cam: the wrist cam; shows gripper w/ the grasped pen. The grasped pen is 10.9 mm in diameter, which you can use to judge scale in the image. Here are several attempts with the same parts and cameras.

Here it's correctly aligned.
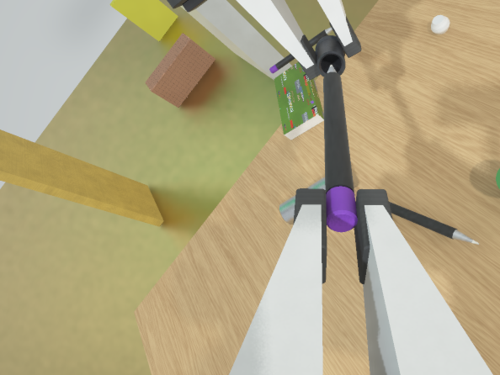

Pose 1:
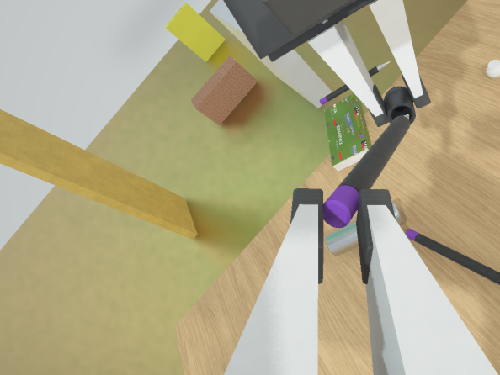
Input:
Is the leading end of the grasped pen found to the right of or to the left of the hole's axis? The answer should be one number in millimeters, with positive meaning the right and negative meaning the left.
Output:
+4.2
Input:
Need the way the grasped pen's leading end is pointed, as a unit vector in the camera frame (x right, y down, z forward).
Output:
[0.39, -0.37, 0.84]
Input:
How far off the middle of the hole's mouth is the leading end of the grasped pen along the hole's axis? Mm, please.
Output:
3.7 mm

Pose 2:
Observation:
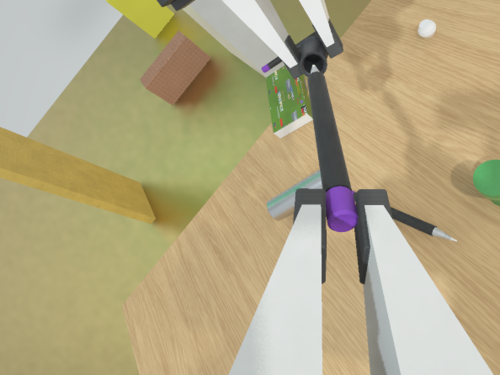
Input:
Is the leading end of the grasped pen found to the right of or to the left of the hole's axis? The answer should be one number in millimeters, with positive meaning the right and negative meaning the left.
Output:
+0.1
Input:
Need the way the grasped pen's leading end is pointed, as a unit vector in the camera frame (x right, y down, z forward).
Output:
[-0.09, -0.61, 0.78]
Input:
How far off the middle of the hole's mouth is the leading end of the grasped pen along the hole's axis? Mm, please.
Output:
10.5 mm

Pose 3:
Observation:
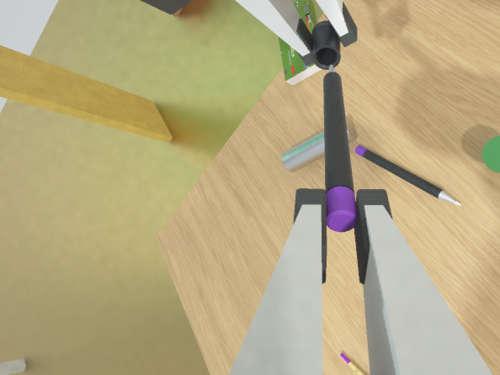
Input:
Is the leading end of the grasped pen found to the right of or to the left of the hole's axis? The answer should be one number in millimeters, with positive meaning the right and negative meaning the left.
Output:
+3.2
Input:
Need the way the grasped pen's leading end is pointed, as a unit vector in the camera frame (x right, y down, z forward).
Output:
[0.00, -0.61, 0.79]
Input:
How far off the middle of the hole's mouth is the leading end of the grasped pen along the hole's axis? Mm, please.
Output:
7.9 mm

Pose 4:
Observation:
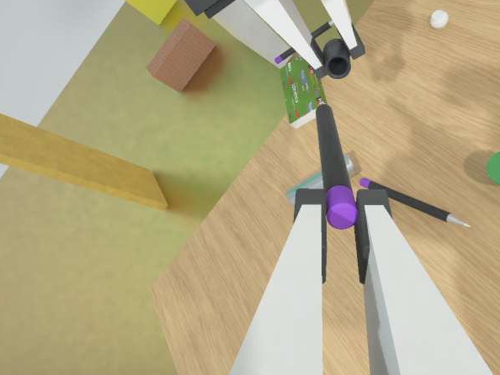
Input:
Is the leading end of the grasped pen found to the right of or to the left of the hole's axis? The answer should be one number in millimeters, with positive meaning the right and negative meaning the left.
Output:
-12.6
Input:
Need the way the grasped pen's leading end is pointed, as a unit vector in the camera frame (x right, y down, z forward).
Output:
[-0.05, -0.45, 0.89]
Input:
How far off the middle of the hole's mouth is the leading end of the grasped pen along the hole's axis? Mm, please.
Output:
27.7 mm

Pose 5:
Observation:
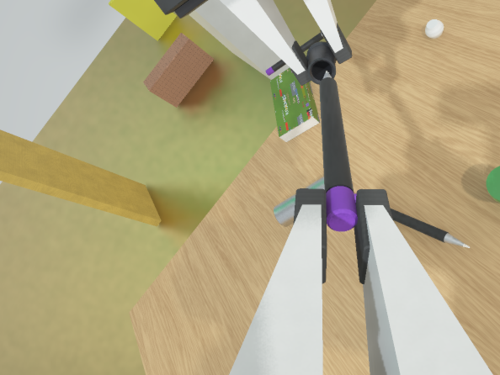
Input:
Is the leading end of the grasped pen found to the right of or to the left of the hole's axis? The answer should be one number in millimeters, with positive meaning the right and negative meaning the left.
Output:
+3.3
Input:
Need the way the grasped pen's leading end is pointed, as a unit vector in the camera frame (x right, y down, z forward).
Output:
[-0.02, -0.59, 0.81]
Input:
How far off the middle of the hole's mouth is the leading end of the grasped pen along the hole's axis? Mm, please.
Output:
0.2 mm
